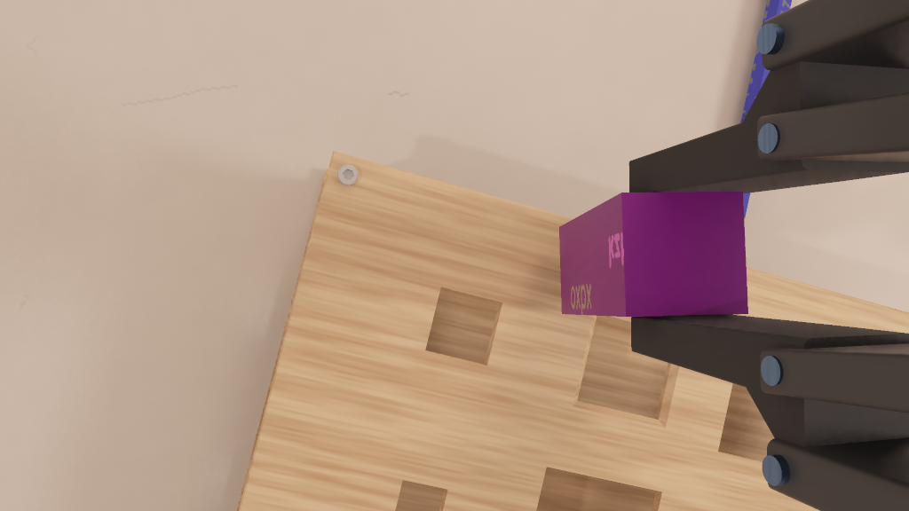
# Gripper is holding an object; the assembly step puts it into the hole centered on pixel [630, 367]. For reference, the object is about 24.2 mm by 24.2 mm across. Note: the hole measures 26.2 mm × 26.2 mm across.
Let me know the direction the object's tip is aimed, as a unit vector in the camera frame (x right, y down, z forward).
[-0.05, 0.06, 1.00]
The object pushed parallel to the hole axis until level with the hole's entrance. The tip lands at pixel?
[590, 270]
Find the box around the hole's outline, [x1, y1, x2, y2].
[579, 313, 680, 420]
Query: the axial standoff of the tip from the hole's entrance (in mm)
10.2 mm
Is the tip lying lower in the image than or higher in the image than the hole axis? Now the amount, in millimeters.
Higher, 26.9 mm
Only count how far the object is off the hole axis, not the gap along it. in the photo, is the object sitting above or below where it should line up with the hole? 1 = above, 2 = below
1
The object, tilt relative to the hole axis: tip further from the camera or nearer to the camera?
Further
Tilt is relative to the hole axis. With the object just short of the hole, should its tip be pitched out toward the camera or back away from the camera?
Out toward the camera
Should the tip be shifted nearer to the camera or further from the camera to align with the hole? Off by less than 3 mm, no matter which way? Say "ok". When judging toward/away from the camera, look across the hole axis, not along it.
Further
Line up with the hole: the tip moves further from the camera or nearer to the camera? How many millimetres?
Further, 15.8 mm
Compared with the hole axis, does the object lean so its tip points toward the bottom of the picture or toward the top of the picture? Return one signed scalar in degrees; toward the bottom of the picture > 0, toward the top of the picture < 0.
1
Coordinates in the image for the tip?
[603, 269]
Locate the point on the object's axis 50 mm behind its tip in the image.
[656, 258]
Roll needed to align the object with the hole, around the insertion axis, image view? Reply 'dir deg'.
cw 15
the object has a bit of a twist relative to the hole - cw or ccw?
ccw
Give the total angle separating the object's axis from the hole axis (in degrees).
9°
